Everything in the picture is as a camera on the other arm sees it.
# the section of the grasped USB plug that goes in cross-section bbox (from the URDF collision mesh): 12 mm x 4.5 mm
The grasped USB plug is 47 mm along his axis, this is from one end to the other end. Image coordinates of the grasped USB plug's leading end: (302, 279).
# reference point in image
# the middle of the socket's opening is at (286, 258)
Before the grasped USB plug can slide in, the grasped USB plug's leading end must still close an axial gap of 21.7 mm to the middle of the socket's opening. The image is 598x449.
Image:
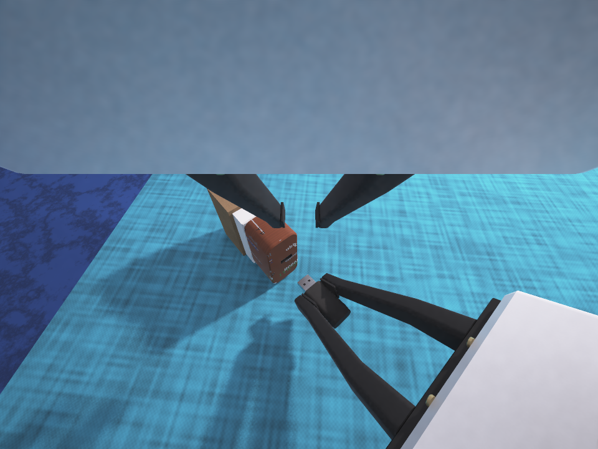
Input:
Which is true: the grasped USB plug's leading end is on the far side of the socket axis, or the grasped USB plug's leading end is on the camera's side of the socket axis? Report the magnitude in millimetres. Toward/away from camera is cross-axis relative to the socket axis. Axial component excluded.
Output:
6.9 mm to the far side

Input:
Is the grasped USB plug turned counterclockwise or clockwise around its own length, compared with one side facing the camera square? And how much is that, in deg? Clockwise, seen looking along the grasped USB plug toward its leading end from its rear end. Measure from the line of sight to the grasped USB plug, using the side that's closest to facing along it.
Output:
Can't tell exactly from this view: somewhere between 35° clockwise and 1° clockwise. I'd look again from closer, or from another side.

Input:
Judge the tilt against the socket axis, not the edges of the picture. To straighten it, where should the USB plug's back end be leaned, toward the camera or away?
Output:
It should be leaned away from the camera.

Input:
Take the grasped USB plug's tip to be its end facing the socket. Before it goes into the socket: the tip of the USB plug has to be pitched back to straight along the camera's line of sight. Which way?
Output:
Toward the lens

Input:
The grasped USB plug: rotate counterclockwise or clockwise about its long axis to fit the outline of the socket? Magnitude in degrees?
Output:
Unclear from this view: probably between 6° clockwise and 28° counterclockwise. A closer look or another angle would help.

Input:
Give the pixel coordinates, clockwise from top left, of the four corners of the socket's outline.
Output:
(280, 261), (291, 253), (292, 256), (281, 264)

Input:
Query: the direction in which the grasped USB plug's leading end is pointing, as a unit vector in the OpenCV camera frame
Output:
[-0.64, -0.52, 0.57]

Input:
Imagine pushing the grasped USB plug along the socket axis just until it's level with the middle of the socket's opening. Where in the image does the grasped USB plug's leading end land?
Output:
(287, 262)

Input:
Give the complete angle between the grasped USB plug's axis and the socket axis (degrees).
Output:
8
